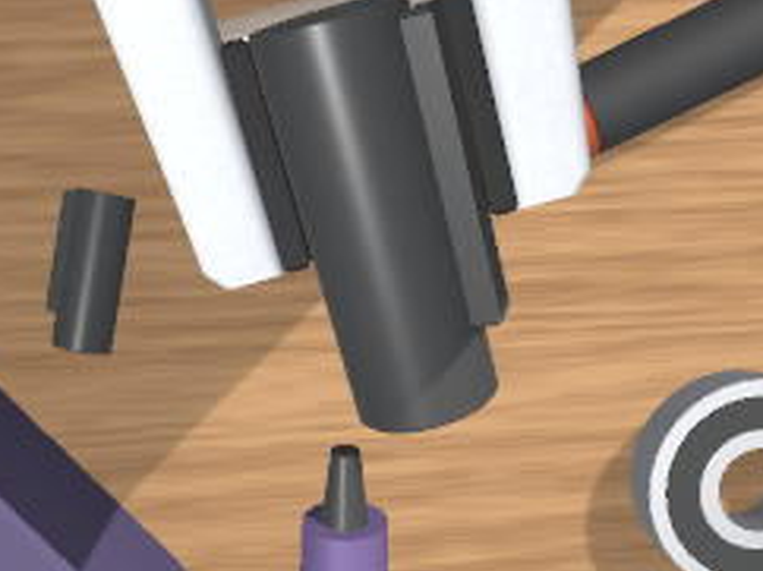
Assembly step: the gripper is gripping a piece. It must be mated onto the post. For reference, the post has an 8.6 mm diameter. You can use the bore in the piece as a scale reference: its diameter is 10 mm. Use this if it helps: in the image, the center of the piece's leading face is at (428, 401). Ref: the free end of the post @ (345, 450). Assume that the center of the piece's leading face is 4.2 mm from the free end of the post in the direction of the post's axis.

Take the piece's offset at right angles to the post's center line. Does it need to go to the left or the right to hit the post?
left

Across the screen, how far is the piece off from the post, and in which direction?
7.2 mm to the right
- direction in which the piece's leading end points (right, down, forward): [0.26, 0.87, 0.42]

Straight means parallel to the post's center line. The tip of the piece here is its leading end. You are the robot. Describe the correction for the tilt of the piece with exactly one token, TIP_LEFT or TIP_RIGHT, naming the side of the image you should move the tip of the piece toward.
TIP_LEFT

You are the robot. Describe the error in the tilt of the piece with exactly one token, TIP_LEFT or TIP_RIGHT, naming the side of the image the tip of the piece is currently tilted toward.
TIP_RIGHT

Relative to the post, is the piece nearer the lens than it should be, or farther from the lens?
Farther

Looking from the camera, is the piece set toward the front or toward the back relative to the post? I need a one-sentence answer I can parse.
It is set toward the back.

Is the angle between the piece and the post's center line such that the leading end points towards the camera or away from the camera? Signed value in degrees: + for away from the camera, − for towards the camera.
0.8
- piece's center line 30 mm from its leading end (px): (337, 54)
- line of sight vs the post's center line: 64.8°
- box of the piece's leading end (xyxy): [359, 369, 498, 435]
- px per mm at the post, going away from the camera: 4.9
